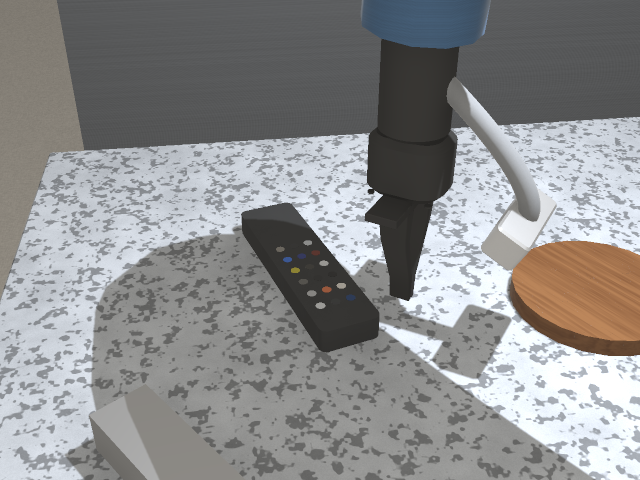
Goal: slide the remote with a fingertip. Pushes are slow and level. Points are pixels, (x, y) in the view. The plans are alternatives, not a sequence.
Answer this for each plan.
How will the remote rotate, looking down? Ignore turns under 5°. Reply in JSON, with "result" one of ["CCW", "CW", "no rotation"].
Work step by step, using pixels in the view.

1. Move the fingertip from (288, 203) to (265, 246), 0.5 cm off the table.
Center of mass: (303, 268)
Looking along the push, its line passes 4.1 cm right of the center of mass.
Pushing on the right turns it counterclockwise.
Answer: {"result": "CCW"}

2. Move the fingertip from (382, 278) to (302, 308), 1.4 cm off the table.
Center of mass: (303, 268)
Looking along the push, its line passes 4.8 cm left of the center of mass.
Pushing on the left turns it clockwise.
Answer: {"result": "CW"}

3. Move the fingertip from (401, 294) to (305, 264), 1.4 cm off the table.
Center of mass: (303, 268)
The line of the push goes through the center of mass.
The fingertip meets that side 53° from head-on, so it slides along it, and the force ends up left of the center of mass.
That turns it clockwise.
Answer: {"result": "CW"}

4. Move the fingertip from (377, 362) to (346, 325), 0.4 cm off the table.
Center of mass: (303, 268)
The line of the push goes through the center of mass.
That leaves almost no lever to turn it.
Answer: {"result": "no rotation"}

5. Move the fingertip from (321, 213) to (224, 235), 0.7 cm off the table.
Center of mass: (303, 268)
Looking along the push, its line passes 7.6 cm right of the center of mass.
Pushing on the right turns it counterclockwise.
Answer: {"result": "CCW"}

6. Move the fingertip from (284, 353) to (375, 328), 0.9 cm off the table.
Center of mass: (303, 268)
Looking along the push, its line passes 8.7 cm right of the center of mass.
Pushing on the right turns it counterclockwise.
Answer: {"result": "CCW"}
